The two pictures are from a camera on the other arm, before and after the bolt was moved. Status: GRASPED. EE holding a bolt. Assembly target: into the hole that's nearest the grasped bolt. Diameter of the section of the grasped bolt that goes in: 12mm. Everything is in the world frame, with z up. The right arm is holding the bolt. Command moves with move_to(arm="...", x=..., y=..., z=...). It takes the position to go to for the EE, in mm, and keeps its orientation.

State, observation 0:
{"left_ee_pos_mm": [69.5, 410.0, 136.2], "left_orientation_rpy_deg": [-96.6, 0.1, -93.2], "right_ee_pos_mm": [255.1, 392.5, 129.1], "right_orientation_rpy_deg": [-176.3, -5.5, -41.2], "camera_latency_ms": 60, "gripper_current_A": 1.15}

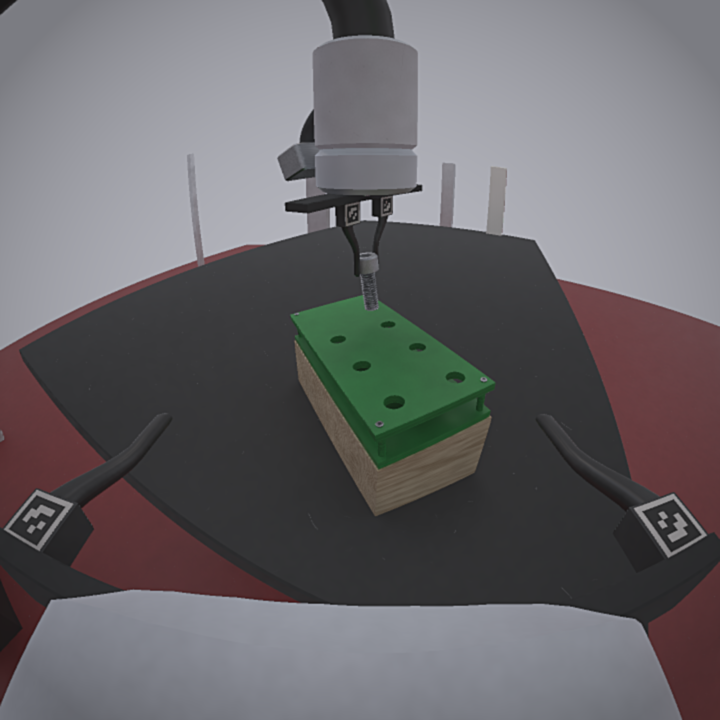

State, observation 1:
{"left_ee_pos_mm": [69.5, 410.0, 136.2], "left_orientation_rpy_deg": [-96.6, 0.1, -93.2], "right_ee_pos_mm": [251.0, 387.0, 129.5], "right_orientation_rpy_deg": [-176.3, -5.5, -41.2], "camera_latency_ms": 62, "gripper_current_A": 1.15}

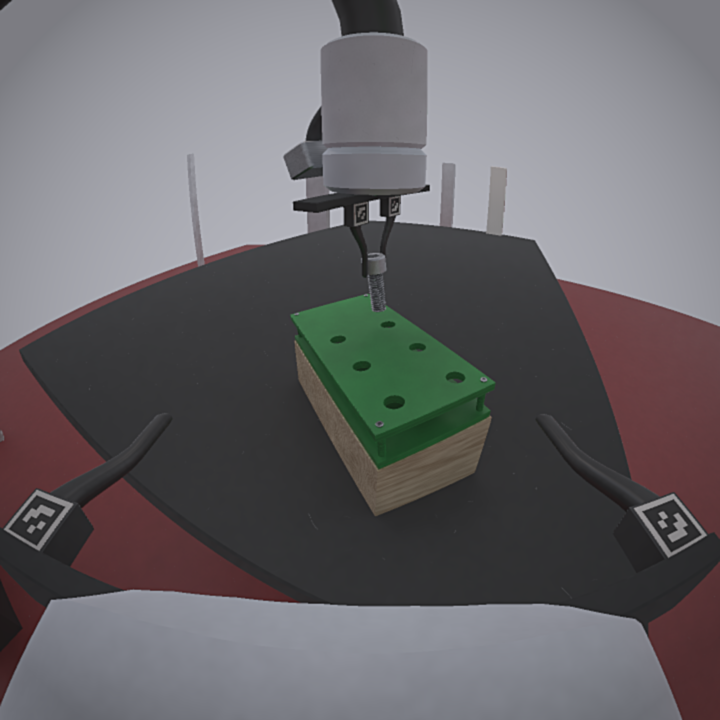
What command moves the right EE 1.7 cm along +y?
move_to(arm="right", x=251.0, y=404.0, z=129.5)

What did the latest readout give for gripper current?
1.15 A
